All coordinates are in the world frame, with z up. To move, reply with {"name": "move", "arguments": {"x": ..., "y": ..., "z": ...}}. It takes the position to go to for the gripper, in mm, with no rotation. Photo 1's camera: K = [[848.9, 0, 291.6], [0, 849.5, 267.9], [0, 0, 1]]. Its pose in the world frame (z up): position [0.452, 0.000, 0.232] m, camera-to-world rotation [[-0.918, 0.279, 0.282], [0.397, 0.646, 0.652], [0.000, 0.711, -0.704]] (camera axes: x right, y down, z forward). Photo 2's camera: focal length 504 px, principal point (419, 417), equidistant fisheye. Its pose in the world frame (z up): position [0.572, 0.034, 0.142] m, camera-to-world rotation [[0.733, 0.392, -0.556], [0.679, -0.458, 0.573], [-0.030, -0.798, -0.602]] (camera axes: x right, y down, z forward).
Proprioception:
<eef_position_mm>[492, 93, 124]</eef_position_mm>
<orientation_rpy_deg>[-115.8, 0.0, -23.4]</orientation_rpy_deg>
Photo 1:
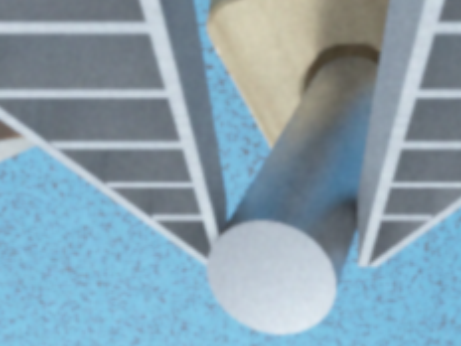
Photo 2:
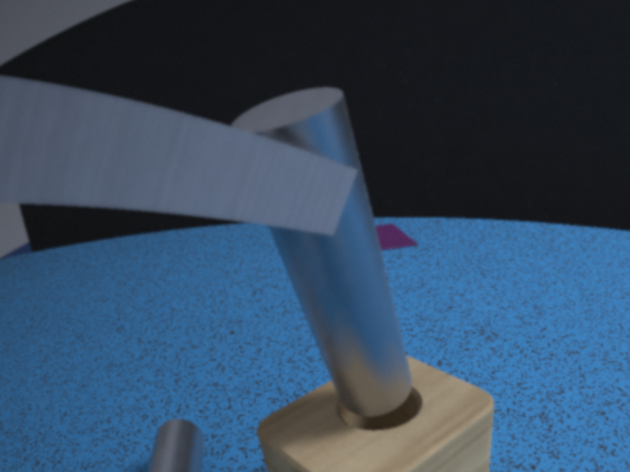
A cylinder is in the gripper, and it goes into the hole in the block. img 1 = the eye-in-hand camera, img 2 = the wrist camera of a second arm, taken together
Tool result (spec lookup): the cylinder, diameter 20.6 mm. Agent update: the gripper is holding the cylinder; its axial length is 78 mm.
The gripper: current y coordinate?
93
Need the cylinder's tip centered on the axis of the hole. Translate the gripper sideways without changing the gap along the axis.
{"name": "move", "arguments": {"x": 492, "y": 93, "z": 124}}
